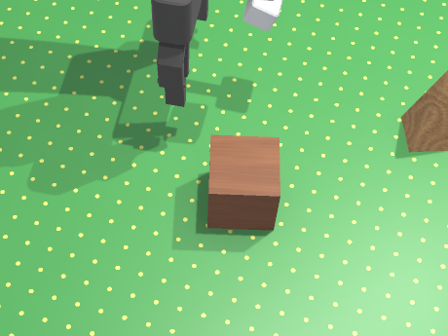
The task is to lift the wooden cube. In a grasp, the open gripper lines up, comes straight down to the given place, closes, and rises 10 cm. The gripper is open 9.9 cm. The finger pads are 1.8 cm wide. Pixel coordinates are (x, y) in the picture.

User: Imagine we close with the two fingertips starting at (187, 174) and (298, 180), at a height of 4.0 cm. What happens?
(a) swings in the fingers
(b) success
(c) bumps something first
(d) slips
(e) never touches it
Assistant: b
